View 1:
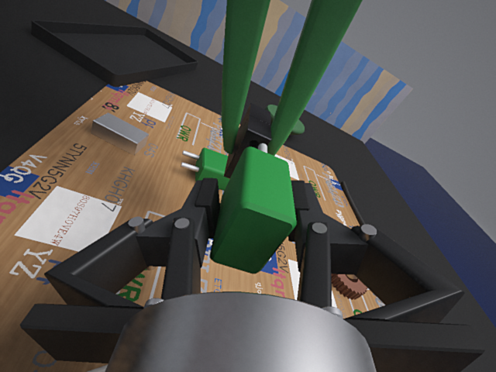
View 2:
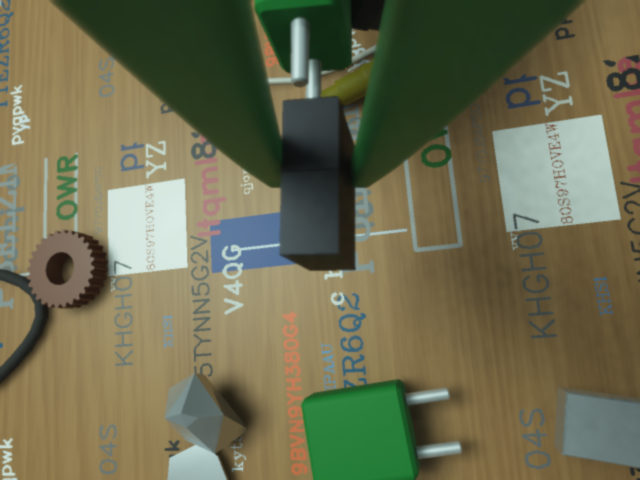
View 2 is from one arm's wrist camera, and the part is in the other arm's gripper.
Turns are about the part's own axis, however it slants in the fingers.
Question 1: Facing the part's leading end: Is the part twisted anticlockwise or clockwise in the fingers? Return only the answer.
Anticlockwise
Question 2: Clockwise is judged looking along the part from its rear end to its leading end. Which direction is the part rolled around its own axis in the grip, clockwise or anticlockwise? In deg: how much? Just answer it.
Clockwise, 24°
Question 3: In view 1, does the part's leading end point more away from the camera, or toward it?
Away
